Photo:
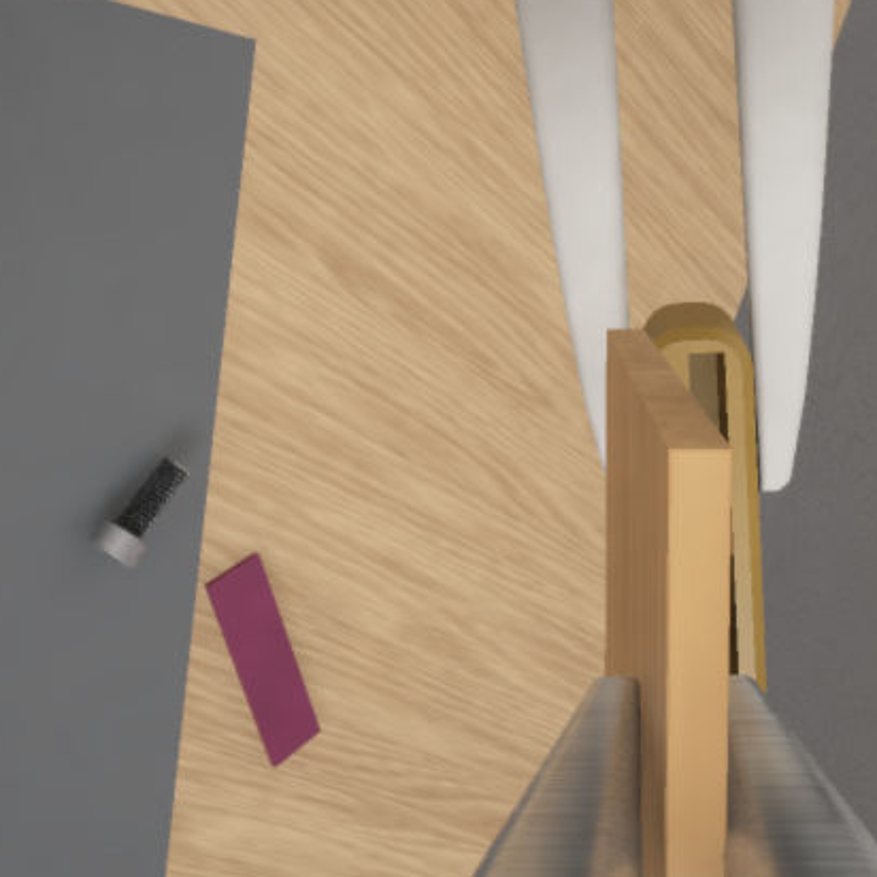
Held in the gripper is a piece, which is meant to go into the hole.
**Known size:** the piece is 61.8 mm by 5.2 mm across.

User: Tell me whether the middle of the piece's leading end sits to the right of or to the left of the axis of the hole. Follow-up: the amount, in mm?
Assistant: left, 14.2 mm
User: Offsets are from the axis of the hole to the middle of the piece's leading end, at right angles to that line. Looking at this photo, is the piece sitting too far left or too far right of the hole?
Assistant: It's sitting too far left.
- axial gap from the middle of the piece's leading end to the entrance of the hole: 27.9 mm
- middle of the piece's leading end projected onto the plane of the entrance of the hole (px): (626, 484)
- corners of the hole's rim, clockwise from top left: (688, 353), (724, 352), (740, 713), (705, 714)
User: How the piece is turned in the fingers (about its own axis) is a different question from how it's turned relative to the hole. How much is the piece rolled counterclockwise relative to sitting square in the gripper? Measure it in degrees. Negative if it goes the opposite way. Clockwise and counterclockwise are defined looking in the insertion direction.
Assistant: -3
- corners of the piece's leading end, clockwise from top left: (606, 328), (642, 328), (639, 744), (604, 744)
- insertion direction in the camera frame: [0.10, -0.11, 0.99]
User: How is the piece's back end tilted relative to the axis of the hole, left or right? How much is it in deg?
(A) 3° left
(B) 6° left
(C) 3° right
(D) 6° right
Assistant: D
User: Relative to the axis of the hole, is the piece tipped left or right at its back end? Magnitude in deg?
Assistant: right, 6°
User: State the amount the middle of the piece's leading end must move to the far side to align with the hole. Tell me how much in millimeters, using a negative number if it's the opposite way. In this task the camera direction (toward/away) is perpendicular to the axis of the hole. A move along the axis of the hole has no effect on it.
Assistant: 9.7
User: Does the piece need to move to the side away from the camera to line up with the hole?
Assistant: Yes
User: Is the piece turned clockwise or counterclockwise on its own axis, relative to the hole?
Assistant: clockwise
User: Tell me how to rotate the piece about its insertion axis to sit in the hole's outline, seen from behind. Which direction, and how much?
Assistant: Counterclockwise, 3 degrees
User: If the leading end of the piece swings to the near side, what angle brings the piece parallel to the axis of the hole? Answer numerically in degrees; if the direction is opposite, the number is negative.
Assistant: 0
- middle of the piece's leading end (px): (623, 540)
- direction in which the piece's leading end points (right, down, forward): [-0.01, -0.10, 1.00]
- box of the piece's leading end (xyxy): [604, 328, 642, 744]
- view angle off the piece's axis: 19°
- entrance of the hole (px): (715, 536)
